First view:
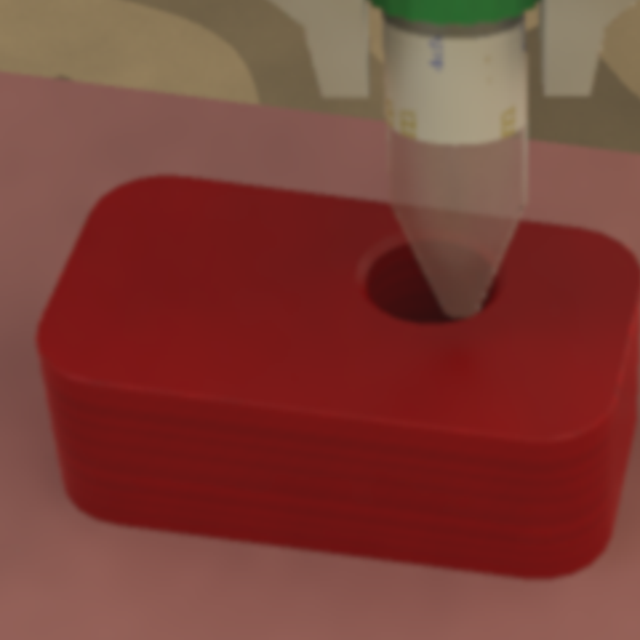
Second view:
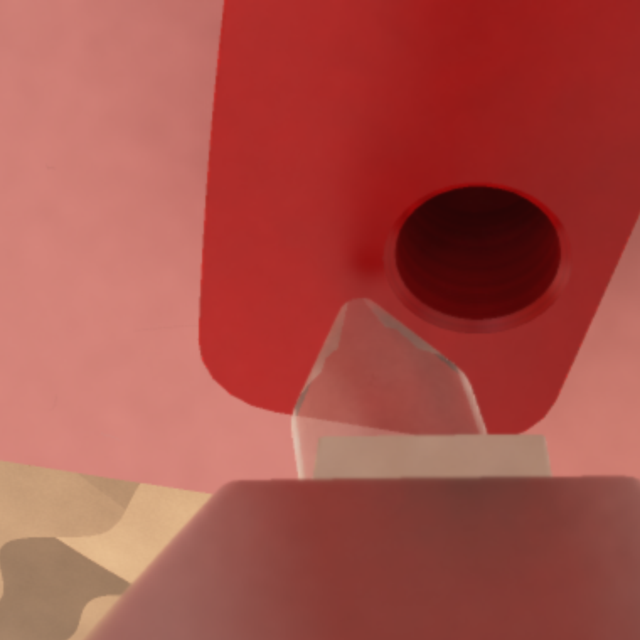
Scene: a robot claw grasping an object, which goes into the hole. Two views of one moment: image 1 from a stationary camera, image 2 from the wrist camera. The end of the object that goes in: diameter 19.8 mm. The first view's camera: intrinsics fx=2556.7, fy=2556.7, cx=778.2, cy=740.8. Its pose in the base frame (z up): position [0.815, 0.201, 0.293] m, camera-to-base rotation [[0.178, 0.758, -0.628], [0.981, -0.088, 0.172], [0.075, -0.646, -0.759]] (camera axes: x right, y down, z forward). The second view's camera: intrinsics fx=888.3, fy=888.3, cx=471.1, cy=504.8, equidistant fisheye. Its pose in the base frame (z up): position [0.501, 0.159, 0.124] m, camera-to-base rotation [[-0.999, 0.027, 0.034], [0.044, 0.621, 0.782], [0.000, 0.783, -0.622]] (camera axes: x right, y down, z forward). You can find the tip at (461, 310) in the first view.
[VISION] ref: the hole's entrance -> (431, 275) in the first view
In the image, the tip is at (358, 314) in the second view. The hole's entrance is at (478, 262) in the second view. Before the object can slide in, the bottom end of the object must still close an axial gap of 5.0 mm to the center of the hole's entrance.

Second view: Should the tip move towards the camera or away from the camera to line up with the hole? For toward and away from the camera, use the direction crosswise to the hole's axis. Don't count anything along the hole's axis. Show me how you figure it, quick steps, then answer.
The second view: tip at (358, 314), hole at (478, 262)
The first view: tip at (461, 310), hole at (431, 275)
Let g be the gap along the axis, d the offset away from the second view's camera, and s the offset to the right in the second view
s ≈ -13.9 mm
In the second view it looks 5.9 mm out along the axis: 0.59 g + 0.81 d + 0.09 s = 5.9
In the first view it looks -5.2 mm out along the axis: 0.77 g - 0.05 d + 0.63 s = -5.2
Solving: g = 5.0 mm, d = 5.2 mm
Answer: towards

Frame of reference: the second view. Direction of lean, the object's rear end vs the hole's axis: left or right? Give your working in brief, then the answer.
Tip at (358, 314)
10 mm back along its center line: (371, 369)
If it were straight, that would be at (350, 370)
The difference has a component of 20.9 px right
At about 8.86 px/mm, that's 20.9 / 8.86 = 2.4 mm
Its rear end leans asin(2.4 / 10) = 14° that way, so its tip points left
Answer: right

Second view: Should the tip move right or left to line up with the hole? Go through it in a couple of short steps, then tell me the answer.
Tip at (358, 314), hole at (478, 262)
Gap along the axis ≈ 5.0 mm
Pushed straight in, it lands at (362, 288)
Its miss has a component of 113.4 px left
Scale that way ≈ 8.16 px/mm
Offset = 113.4 / 8.16 = 13.9 mm
Answer: right
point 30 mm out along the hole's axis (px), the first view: (425, 113)
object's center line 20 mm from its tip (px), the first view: (458, 185)
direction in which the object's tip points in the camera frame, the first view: [-0.05, 0.81, 0.59]
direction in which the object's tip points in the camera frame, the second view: [-0.24, -0.77, 0.60]
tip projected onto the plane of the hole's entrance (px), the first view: (461, 335)
